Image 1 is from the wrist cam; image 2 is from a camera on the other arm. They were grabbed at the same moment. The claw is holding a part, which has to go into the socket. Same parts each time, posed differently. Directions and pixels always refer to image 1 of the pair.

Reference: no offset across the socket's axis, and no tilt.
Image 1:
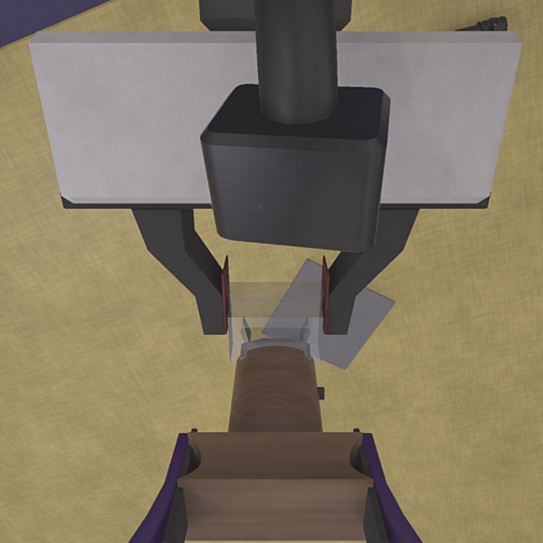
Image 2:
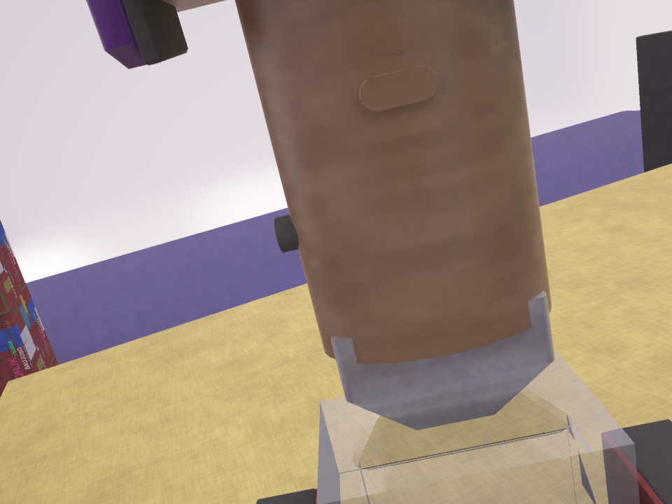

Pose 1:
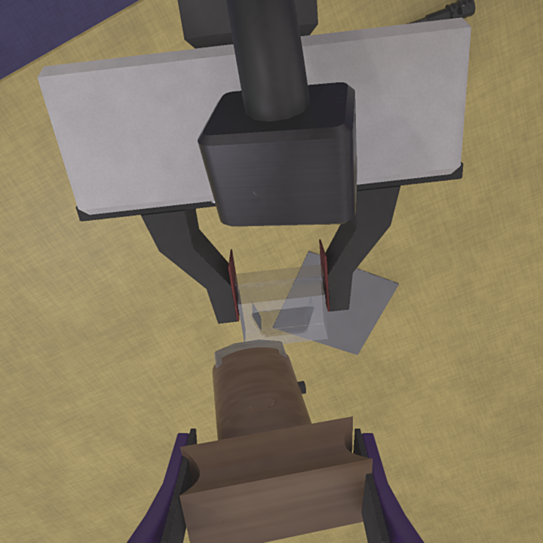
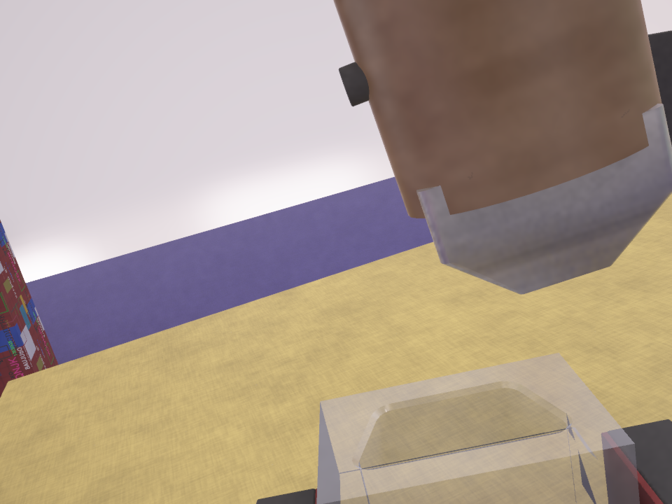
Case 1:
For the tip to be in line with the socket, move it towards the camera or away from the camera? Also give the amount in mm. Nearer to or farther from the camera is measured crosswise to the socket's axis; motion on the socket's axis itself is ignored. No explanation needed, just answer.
Away, 1 mm
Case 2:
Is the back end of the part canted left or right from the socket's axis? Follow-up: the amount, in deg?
Right, 8°
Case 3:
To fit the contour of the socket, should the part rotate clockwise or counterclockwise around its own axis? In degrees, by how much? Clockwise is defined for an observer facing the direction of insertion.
Counterclockwise, 3°
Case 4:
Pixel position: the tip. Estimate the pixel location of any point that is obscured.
[247, 346]
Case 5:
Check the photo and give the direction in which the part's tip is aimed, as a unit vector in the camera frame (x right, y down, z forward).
[-0.17, -0.42, 0.89]

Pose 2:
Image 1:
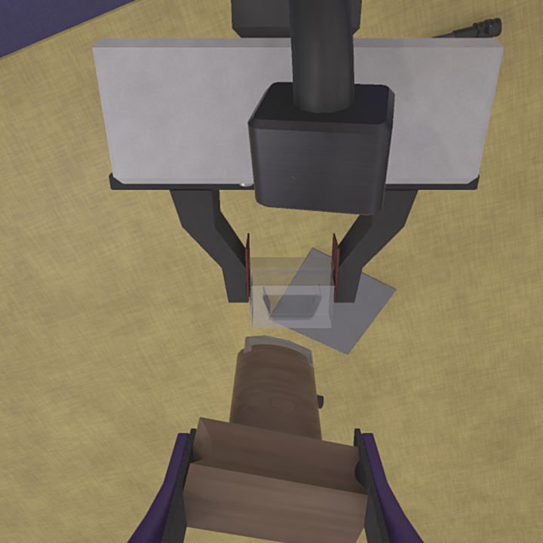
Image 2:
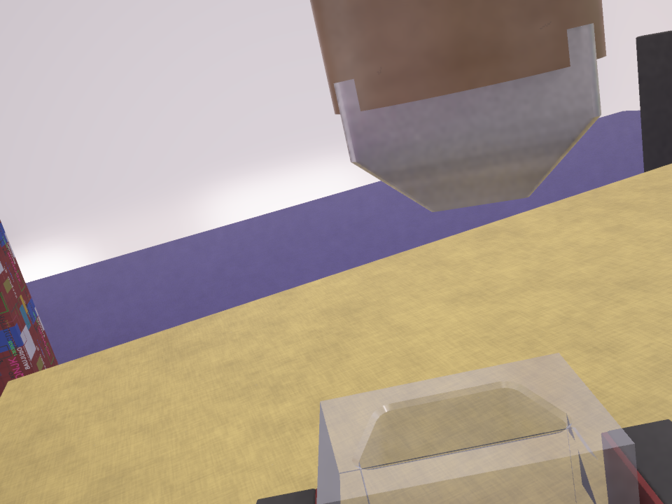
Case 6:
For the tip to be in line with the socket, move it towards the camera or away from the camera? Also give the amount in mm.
Away, 2 mm
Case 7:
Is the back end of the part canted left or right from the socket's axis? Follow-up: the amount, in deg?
0°
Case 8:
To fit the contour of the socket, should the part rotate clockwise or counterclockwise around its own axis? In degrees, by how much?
Counterclockwise, 14°
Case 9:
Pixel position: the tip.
[275, 342]
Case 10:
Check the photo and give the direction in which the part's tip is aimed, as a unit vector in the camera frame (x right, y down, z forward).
[0.00, -0.45, 0.90]
